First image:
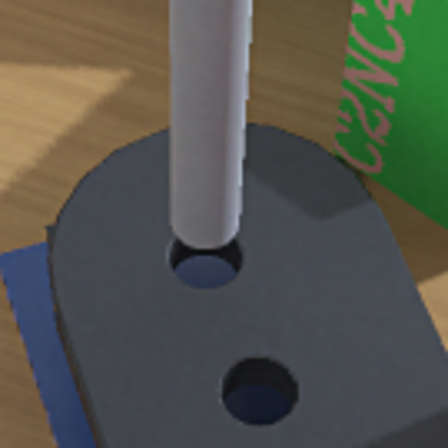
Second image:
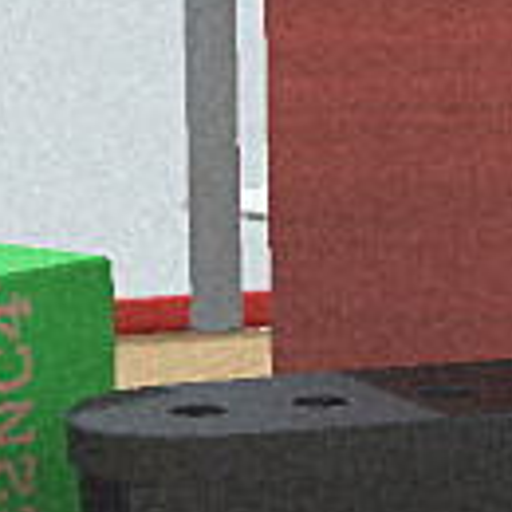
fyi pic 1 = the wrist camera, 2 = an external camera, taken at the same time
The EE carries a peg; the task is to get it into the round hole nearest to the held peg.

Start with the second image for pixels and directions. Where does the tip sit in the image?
[217, 329]
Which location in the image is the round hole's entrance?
[199, 410]
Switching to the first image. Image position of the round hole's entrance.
[205, 255]
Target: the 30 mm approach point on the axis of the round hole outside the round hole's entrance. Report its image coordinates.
[211, 30]
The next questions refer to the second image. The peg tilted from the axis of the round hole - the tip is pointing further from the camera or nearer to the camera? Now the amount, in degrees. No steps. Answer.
0°
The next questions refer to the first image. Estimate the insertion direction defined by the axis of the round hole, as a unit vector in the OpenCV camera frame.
[-0.01, 0.50, 0.87]
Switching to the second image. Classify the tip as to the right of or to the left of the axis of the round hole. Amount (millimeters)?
2 mm right
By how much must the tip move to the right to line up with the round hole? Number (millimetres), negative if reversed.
-2
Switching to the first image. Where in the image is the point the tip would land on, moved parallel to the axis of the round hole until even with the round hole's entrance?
[203, 277]
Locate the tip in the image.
[205, 222]
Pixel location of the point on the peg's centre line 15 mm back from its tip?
[208, 110]
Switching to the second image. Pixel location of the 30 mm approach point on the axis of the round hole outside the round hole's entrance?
[191, 122]
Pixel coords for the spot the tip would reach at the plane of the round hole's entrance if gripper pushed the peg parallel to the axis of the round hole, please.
[219, 410]
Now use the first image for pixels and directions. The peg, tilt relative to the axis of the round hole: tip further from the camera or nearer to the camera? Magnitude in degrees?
0°
